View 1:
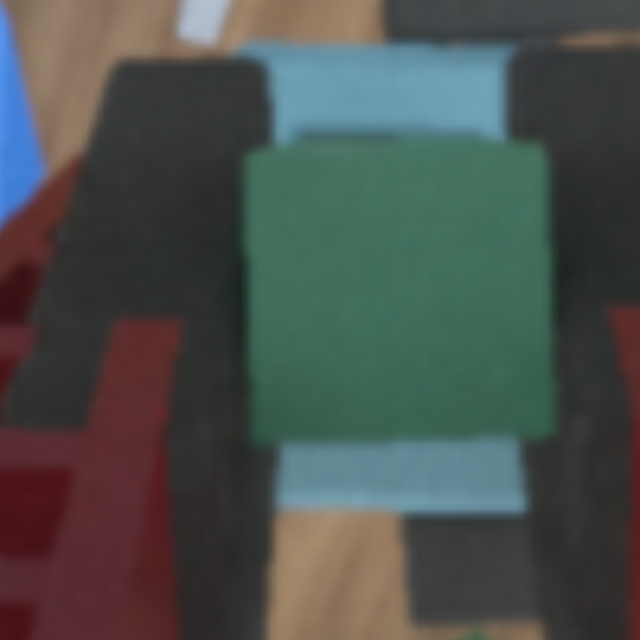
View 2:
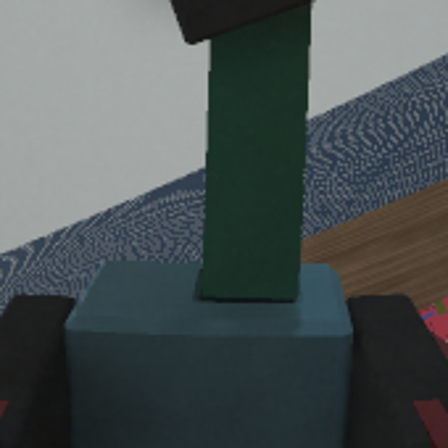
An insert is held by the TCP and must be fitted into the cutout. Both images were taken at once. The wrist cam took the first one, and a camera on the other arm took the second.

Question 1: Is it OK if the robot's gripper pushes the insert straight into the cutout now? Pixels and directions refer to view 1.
No. Twist the insert 3° clockwise, as seen from its rear end. Then guide it straight in.

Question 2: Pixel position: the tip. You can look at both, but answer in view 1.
(384, 219)

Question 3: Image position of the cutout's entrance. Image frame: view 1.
(384, 220)

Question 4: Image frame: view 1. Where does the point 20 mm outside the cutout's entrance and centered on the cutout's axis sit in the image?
(384, 246)

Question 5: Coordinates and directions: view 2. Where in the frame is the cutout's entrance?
(247, 285)

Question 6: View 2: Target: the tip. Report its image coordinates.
(248, 282)

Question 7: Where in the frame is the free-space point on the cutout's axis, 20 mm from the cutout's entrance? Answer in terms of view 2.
(249, 125)

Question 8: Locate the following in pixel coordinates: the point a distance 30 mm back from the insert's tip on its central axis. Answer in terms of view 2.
(257, 39)

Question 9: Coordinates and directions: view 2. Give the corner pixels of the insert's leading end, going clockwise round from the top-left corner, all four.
(202, 267), (290, 269), (298, 298), (201, 296)

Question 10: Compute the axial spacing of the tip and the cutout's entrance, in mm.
0.4 mm

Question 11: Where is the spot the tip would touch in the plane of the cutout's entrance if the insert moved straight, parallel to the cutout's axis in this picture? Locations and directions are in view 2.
(248, 285)

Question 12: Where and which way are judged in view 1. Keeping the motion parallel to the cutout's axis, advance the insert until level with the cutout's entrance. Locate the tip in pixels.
(384, 219)
